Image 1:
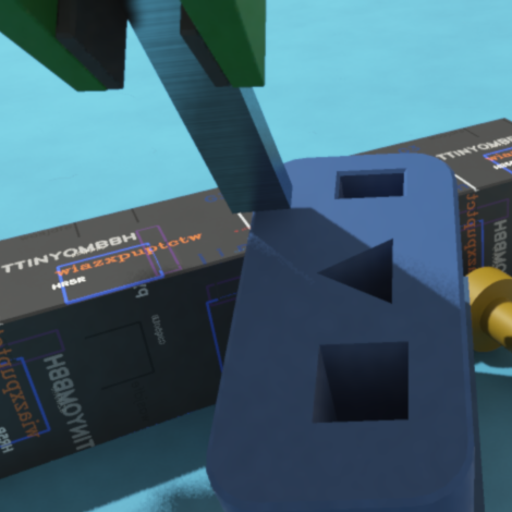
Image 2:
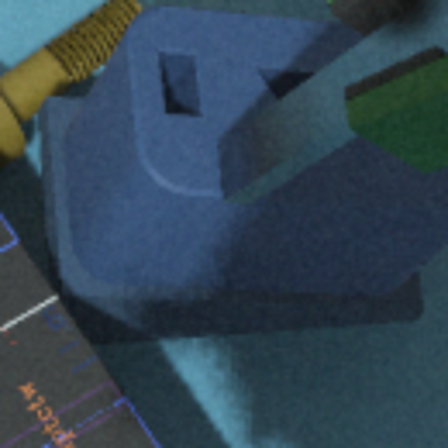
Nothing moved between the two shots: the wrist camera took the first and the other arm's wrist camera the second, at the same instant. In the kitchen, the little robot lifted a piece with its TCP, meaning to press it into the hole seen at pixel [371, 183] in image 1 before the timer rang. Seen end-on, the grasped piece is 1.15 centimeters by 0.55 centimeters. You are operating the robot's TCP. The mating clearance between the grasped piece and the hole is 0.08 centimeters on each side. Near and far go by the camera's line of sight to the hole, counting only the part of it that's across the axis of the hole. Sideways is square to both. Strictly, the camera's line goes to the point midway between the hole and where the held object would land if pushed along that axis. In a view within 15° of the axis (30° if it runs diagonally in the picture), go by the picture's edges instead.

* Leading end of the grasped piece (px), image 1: [263, 200]
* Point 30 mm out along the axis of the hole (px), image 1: [354, 53]
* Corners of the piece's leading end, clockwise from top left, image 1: [235, 192], [292, 186], [291, 209], [232, 214]
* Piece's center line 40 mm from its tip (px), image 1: [188, 42]
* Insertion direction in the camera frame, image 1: [0.05, 0.68, 0.74]
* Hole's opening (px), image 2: [181, 82]
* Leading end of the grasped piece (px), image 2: [231, 175]
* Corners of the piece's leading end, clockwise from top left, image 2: [216, 144], [241, 148], [246, 206], [221, 202]
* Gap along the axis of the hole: 3 mm
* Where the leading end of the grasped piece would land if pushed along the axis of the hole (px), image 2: [226, 182]
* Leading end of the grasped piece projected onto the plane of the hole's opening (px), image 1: [265, 211]
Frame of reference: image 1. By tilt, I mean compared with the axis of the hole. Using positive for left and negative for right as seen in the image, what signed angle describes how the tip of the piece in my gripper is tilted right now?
-6°
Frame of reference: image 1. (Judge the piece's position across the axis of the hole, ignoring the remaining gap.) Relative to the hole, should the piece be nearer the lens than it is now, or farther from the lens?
Farther
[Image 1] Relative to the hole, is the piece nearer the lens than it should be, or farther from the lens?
Nearer
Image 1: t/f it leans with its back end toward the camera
true
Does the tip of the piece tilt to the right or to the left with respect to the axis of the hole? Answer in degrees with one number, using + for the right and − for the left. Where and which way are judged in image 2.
-10
